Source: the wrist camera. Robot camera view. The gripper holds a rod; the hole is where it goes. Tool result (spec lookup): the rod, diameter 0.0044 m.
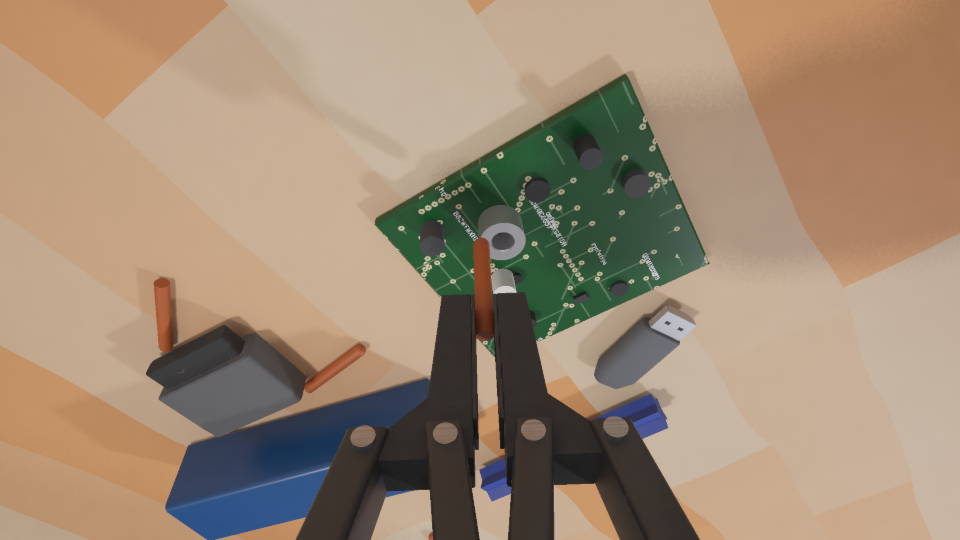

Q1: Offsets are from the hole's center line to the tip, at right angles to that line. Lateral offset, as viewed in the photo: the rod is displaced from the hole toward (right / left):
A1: Left

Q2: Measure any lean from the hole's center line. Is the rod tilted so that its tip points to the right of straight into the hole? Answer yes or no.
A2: yes

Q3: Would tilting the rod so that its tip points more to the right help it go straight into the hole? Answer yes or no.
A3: no

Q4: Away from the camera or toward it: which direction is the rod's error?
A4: Toward the camera.

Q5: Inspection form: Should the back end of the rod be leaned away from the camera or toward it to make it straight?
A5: The back end should be leaned 14° toward the camera.

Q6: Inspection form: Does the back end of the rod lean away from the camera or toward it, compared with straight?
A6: The back end leans 14° away from the camera.

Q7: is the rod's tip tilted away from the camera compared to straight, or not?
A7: no
